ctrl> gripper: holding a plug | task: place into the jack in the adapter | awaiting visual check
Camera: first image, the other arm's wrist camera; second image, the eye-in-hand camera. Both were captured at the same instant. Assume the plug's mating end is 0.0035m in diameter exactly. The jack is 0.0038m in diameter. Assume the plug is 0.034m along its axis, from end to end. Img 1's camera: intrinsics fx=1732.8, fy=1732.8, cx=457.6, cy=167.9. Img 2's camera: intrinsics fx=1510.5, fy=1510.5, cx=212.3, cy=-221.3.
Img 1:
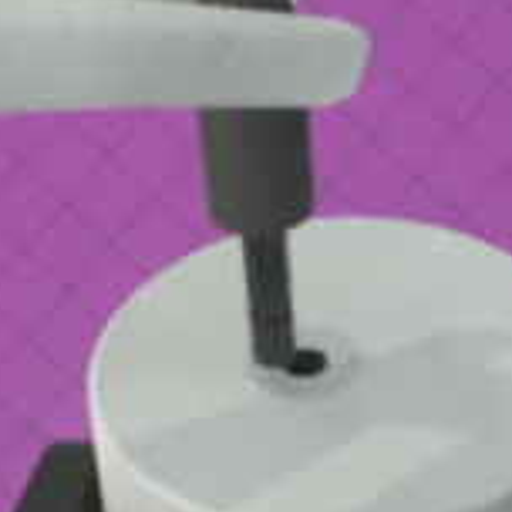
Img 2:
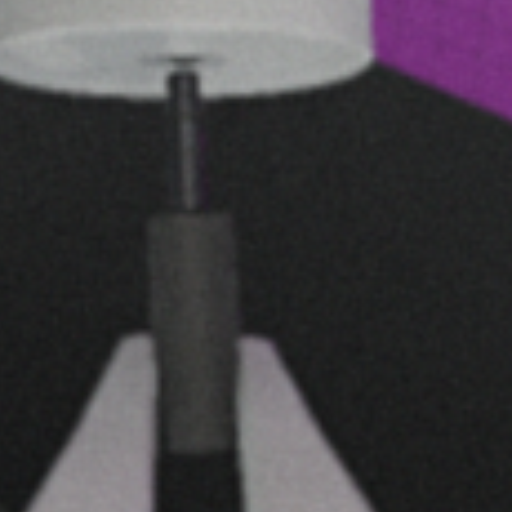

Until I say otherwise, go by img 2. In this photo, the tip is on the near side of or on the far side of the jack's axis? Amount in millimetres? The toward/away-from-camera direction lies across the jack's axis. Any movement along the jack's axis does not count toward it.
3 mm to the near side

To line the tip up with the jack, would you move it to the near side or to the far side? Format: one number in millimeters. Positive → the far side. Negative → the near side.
3

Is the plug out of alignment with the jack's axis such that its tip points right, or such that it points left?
Left

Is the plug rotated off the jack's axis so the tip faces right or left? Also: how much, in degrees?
3° left

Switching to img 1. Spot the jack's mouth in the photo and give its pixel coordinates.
(304, 362)

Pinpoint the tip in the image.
(275, 360)

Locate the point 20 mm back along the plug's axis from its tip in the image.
(255, 137)

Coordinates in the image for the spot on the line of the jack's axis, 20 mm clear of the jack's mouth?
(293, 150)

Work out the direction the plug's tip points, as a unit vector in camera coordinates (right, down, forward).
[0.02, 0.86, 0.50]

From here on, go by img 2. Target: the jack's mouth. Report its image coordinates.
(183, 60)

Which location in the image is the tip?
(182, 70)

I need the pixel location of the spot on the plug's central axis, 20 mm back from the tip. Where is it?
(193, 282)

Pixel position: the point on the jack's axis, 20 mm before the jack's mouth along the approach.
(183, 267)

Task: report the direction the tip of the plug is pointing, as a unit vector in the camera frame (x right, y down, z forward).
[-0.06, -0.94, 0.35]

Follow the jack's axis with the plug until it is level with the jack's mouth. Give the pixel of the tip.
(182, 55)

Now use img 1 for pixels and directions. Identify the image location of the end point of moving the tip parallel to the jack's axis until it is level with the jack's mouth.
(276, 374)
